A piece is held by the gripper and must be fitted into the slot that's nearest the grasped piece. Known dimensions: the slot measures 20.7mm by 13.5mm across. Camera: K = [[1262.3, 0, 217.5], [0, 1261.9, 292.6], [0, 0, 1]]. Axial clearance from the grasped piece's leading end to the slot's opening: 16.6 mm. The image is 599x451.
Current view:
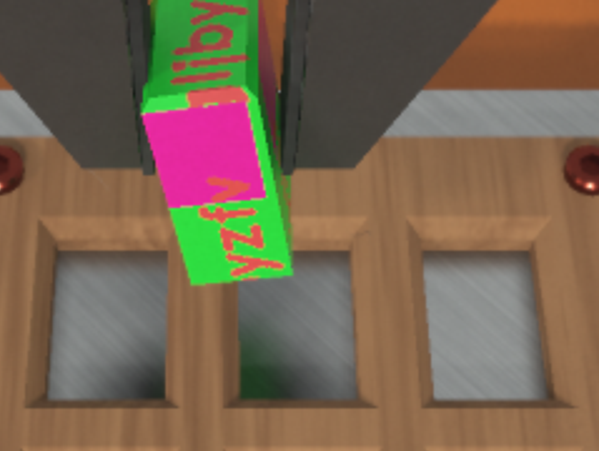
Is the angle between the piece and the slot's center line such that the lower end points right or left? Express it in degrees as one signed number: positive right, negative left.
+11.0
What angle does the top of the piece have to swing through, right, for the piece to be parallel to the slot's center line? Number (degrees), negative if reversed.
+11.0
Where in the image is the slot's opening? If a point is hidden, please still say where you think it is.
[298, 309]
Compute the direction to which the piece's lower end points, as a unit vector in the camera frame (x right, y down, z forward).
[0.17, 0.63, 0.75]
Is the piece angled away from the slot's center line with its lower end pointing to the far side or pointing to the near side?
near side
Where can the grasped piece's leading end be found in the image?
[243, 222]
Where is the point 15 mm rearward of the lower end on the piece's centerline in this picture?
[218, 114]
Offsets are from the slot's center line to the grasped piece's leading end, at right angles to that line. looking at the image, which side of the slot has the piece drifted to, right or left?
left
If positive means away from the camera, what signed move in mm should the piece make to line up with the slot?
-1.1 mm
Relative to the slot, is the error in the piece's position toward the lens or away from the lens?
Away from the lens
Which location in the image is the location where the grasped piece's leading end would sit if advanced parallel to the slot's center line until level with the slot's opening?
[241, 296]
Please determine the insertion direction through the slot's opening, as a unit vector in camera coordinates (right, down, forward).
[0.00, 0.46, 0.89]
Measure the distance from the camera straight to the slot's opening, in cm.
14.4 cm
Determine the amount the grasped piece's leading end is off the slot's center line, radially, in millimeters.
6.7 mm
